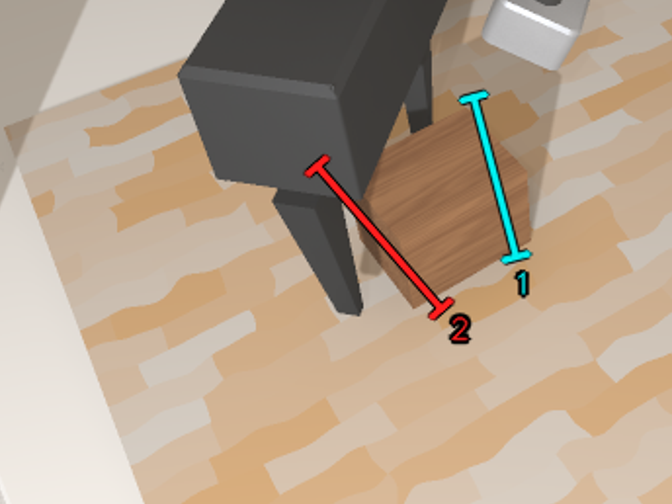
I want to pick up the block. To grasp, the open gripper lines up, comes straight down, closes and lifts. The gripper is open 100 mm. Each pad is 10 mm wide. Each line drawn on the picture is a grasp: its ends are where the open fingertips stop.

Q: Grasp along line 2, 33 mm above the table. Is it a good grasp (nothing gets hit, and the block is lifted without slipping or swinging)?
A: Yes.
